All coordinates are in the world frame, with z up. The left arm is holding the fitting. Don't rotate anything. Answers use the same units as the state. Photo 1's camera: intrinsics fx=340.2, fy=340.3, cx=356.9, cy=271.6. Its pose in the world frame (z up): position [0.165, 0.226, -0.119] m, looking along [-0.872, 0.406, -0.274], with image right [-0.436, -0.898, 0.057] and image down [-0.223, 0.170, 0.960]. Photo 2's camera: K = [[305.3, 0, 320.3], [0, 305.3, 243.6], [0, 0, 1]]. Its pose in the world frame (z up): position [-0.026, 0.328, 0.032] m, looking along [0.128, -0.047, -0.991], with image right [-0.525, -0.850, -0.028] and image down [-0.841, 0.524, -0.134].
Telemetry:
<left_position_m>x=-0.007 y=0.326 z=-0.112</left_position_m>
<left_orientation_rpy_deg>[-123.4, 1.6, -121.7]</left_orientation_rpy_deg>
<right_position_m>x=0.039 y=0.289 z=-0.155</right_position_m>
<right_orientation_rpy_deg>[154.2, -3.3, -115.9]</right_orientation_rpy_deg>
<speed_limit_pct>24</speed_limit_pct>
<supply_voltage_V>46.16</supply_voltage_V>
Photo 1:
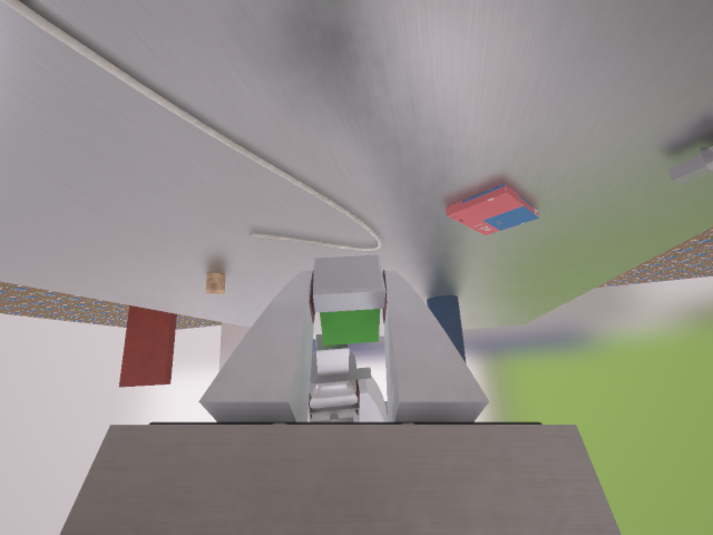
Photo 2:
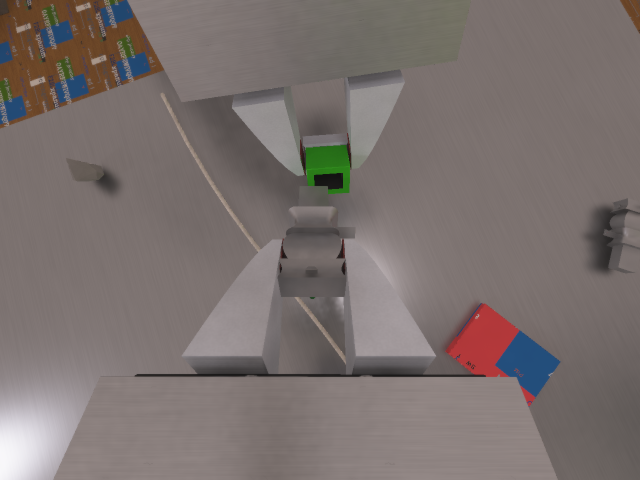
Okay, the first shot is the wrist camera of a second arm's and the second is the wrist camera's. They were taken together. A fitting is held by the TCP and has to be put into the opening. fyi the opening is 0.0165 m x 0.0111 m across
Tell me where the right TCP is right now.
x=0.039 y=0.289 z=-0.155
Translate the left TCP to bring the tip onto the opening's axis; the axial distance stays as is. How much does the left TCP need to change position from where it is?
x=-0.004 y=-0.008 z=0.000
